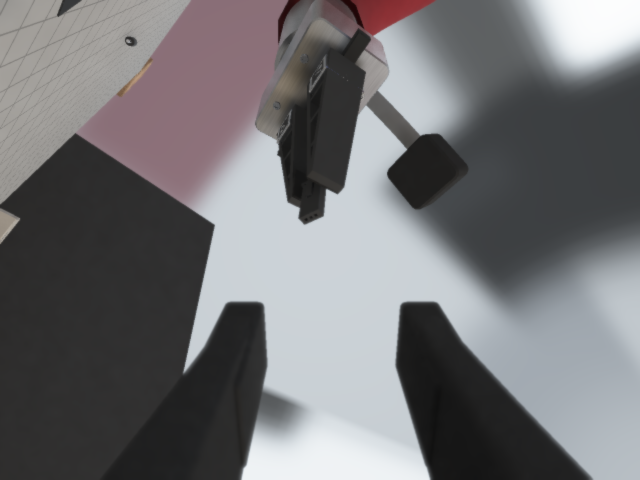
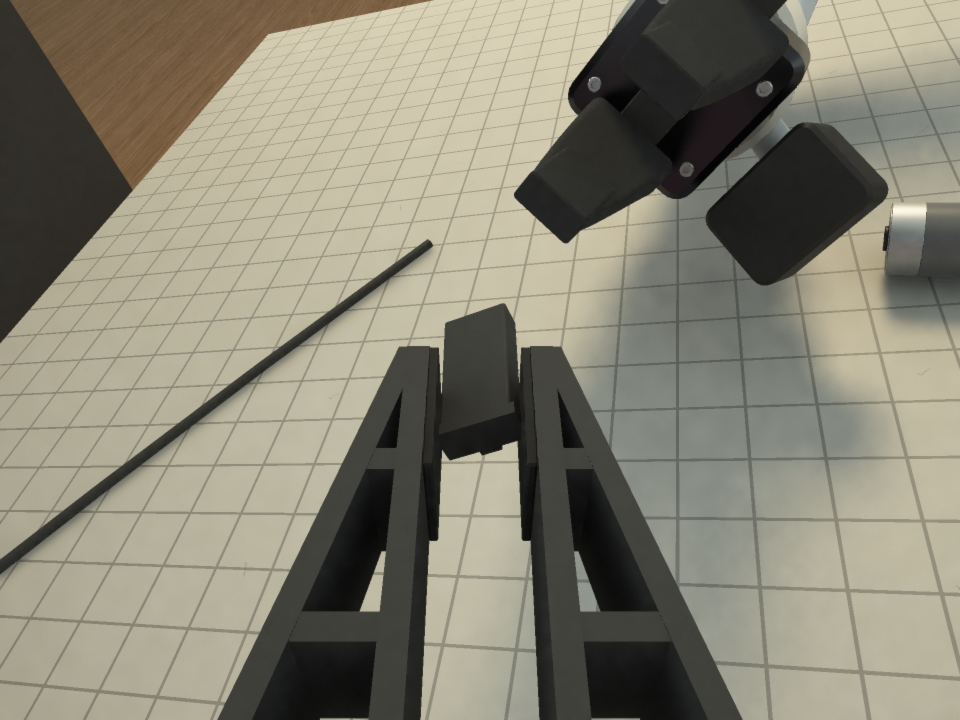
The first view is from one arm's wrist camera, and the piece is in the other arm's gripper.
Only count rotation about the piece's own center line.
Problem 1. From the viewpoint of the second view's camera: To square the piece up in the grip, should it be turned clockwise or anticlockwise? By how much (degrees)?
clockwise, 23 deg
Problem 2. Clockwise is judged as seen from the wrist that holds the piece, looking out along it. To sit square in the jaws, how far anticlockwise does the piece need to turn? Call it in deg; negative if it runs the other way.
-23
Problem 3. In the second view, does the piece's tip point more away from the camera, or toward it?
away
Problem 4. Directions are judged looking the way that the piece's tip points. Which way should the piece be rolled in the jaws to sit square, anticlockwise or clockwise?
clockwise
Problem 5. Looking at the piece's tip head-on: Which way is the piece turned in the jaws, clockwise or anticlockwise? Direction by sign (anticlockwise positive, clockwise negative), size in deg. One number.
-23
